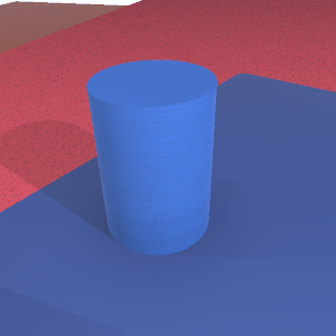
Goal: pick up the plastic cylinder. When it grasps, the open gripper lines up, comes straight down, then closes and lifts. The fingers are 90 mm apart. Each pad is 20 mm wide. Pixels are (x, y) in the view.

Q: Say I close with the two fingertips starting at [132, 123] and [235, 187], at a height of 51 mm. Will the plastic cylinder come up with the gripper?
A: Yes
